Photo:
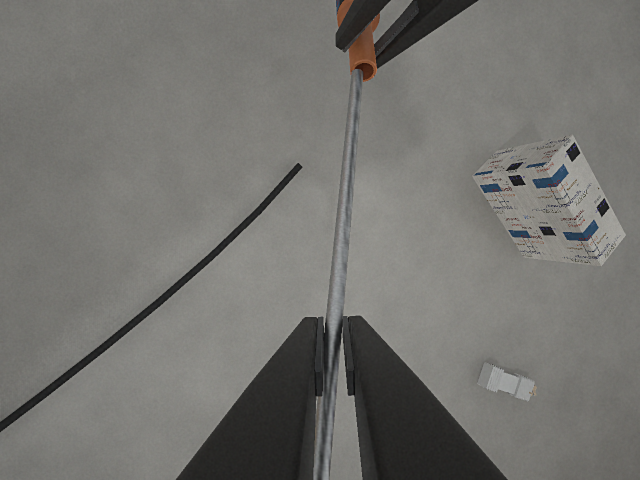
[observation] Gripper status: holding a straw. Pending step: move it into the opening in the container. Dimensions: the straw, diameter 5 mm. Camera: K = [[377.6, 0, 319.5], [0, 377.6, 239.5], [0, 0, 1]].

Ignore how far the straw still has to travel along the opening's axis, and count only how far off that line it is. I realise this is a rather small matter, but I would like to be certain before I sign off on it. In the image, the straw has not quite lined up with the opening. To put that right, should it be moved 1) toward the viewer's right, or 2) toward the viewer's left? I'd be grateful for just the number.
1
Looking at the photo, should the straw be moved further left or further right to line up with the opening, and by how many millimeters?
Further right, 2.6 mm
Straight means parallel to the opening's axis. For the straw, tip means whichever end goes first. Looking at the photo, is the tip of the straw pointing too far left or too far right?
It's pointing too far right.
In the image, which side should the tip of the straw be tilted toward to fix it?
Left
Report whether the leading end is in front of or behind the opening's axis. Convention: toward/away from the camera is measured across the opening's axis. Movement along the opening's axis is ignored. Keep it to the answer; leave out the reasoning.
In front
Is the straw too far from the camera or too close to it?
Too close to the camera, by 1.7 mm.
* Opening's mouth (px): (363, 71)
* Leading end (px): (357, 74)
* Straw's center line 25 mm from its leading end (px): (353, 119)
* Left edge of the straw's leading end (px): (351, 74)
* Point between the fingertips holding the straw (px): (333, 326)
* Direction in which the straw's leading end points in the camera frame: [0.11, -0.89, 0.45]
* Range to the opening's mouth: 17.2 cm
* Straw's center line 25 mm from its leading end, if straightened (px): (361, 119)
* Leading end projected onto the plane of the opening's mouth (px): (356, 69)
